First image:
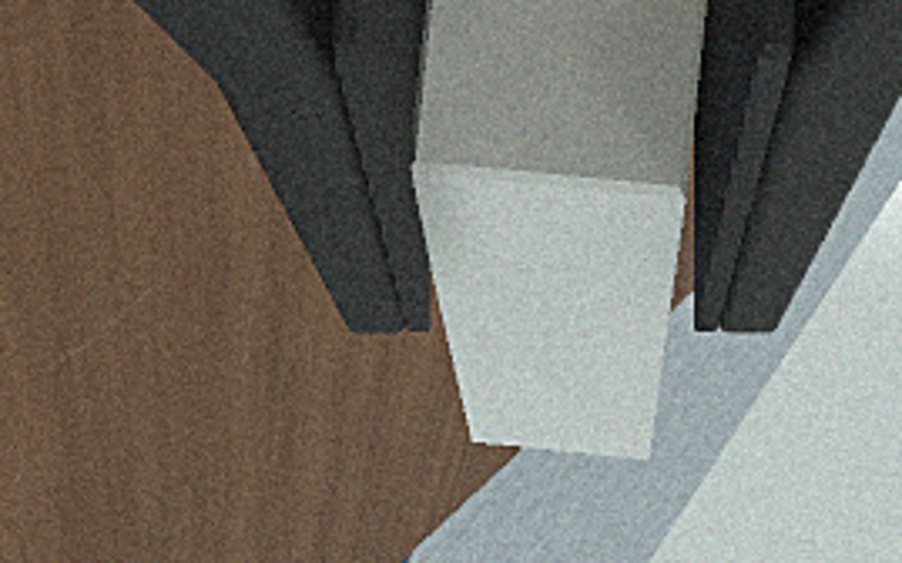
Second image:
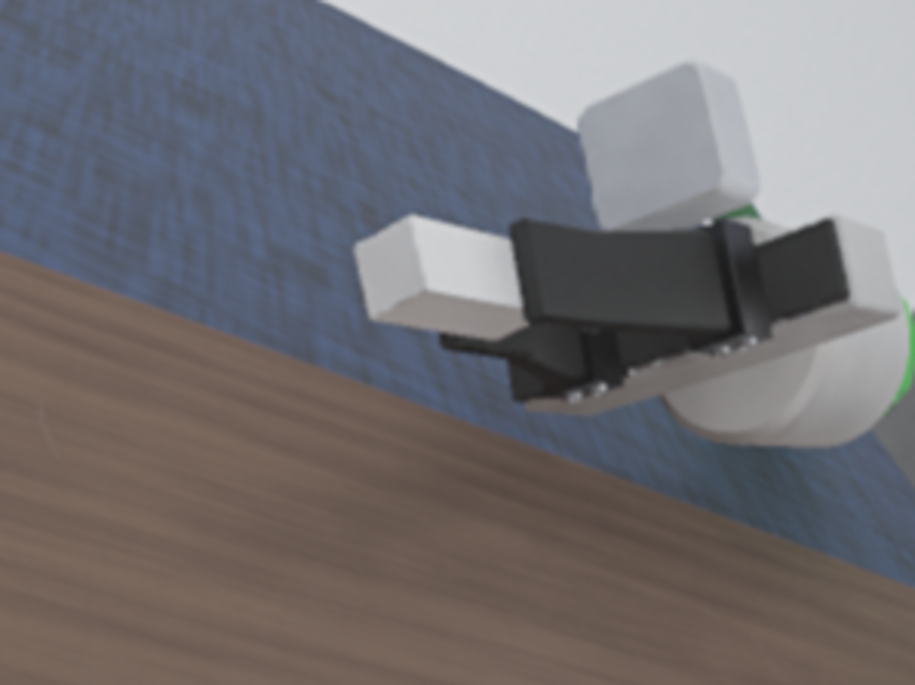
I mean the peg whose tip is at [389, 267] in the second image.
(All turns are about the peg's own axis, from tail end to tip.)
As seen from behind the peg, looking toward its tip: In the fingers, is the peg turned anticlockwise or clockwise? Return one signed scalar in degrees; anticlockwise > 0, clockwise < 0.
-6
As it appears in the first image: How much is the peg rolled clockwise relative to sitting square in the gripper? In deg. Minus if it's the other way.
6
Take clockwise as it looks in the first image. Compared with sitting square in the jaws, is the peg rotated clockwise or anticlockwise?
Clockwise
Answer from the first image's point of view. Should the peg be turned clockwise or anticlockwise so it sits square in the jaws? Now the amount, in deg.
6° anticlockwise
